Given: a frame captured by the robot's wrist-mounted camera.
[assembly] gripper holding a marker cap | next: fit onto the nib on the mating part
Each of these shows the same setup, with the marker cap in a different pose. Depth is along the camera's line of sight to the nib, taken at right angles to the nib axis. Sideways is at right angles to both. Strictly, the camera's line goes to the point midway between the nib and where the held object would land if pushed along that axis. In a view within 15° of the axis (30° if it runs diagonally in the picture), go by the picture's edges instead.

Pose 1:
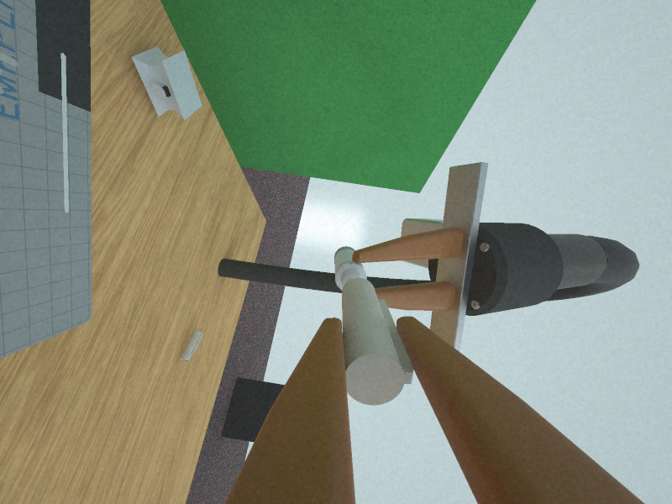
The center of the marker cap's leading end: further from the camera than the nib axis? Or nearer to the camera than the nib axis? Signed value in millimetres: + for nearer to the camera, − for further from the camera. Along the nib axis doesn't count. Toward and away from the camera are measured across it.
0.6
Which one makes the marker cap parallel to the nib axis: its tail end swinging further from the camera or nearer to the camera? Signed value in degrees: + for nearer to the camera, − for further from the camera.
2
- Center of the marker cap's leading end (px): [358, 293]
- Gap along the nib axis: 9.4 mm

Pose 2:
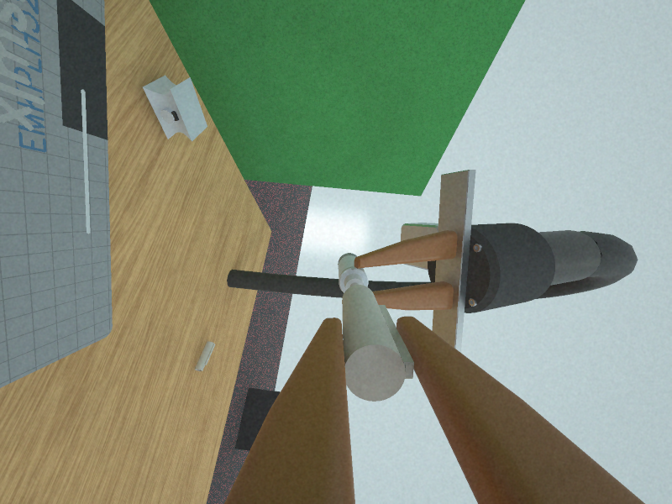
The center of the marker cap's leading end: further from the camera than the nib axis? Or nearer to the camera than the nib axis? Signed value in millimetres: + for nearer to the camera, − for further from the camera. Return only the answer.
2.5
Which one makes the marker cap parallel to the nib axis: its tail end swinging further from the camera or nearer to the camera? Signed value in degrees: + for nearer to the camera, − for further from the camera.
-2
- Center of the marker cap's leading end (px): [358, 300]
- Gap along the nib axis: 19.5 mm

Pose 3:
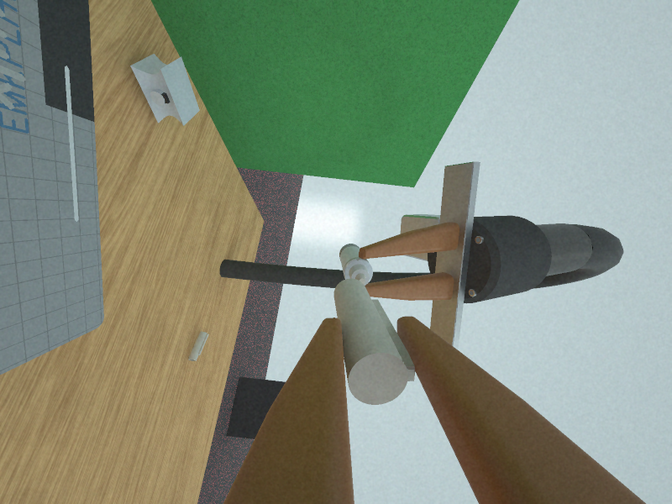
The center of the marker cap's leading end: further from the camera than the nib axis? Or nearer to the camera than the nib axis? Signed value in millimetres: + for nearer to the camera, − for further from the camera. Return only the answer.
4.1
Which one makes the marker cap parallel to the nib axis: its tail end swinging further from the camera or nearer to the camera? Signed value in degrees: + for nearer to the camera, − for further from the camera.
2
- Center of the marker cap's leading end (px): [350, 293]
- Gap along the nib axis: 20.6 mm

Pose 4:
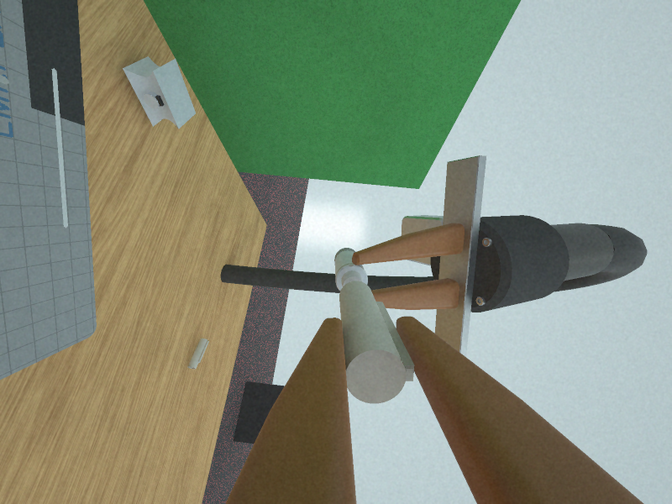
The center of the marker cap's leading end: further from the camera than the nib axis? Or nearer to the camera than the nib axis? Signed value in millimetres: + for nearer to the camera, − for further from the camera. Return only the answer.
0.0
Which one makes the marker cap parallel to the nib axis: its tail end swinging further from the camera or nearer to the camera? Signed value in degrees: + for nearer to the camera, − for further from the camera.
0
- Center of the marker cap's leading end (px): [355, 296]
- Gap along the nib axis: 7.1 mm

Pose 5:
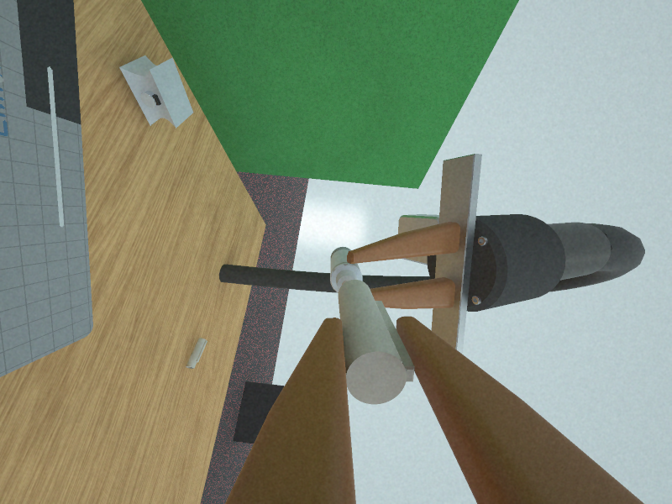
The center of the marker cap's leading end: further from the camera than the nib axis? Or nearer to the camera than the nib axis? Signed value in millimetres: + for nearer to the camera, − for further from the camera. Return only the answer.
-0.6
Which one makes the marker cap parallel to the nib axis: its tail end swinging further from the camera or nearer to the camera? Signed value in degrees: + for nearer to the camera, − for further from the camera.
1
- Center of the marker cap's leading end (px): [354, 295]
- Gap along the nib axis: 6.5 mm

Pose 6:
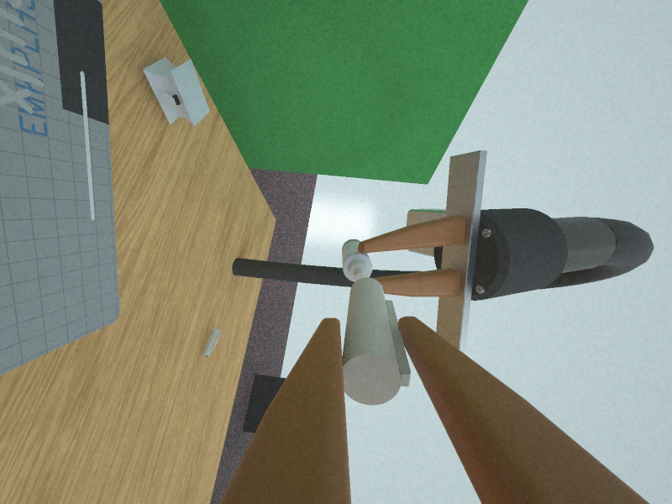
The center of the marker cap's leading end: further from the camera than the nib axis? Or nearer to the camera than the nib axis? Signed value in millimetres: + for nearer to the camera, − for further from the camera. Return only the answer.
-2.1
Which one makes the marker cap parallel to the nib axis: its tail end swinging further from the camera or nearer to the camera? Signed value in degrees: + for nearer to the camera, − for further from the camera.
1
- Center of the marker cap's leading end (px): [366, 292]
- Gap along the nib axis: 17.9 mm

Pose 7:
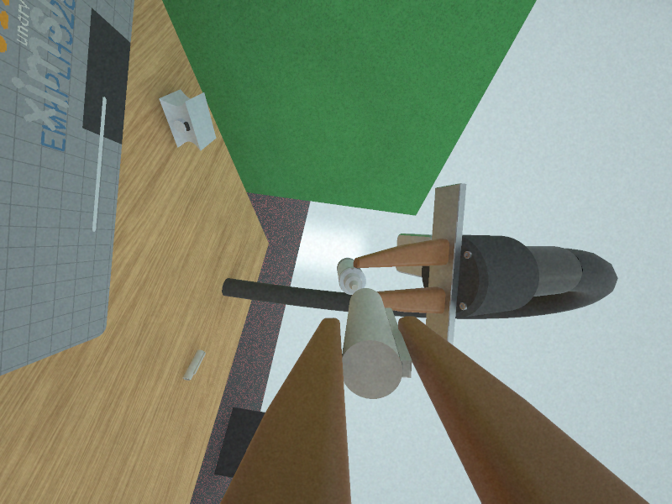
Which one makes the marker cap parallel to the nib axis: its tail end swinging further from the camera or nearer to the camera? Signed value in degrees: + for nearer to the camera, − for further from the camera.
-3
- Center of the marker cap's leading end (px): [366, 303]
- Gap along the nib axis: 28.7 mm
